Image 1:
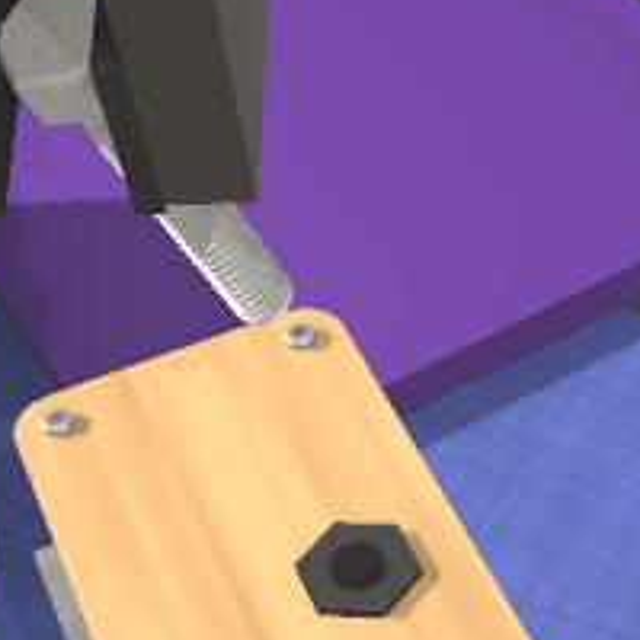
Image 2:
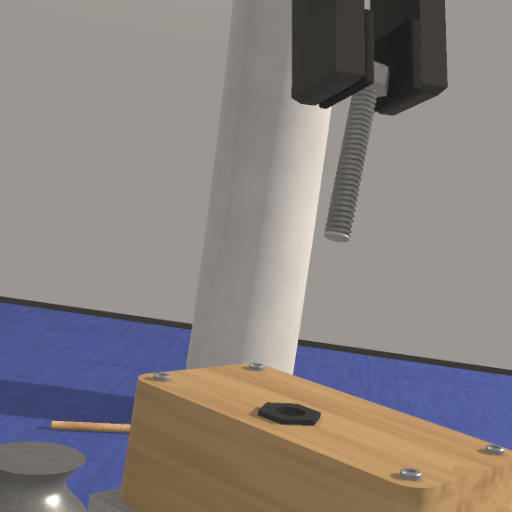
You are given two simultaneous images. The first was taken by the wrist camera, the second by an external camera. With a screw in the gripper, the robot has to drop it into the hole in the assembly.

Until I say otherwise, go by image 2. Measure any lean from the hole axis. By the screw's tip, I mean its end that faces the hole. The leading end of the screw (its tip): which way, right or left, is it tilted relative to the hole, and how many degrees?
Left, 2.6°
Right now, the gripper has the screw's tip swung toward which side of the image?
Left
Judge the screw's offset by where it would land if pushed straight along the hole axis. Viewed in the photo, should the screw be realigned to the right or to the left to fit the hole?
Left
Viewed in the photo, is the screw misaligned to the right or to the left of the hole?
Right
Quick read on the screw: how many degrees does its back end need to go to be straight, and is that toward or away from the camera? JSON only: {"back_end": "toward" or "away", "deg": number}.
{"back_end": "toward", "deg": 21.2}
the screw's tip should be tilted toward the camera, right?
no
